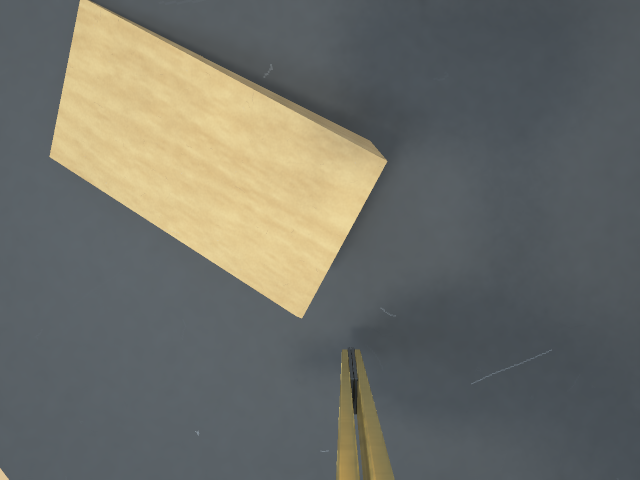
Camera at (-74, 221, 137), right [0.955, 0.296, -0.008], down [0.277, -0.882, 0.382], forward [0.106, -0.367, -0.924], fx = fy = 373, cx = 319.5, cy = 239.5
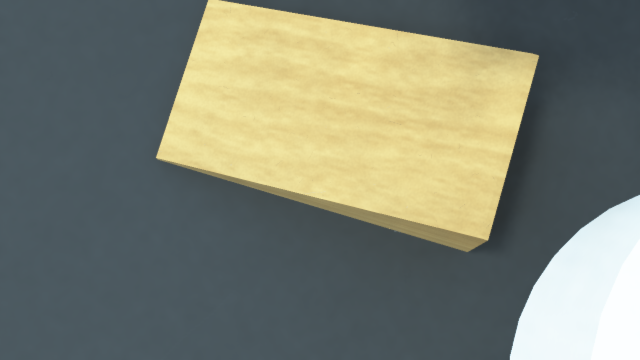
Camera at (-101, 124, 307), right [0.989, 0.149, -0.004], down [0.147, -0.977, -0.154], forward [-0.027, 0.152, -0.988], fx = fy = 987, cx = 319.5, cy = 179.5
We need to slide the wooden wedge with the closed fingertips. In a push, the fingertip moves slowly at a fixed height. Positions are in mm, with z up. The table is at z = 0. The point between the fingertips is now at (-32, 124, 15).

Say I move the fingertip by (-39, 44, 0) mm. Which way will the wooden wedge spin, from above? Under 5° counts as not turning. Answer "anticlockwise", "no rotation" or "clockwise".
no rotation

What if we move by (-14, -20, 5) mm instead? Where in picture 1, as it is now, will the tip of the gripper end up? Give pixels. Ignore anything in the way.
(302, 400)

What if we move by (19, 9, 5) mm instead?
(404, 367)

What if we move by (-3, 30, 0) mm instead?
(368, 302)
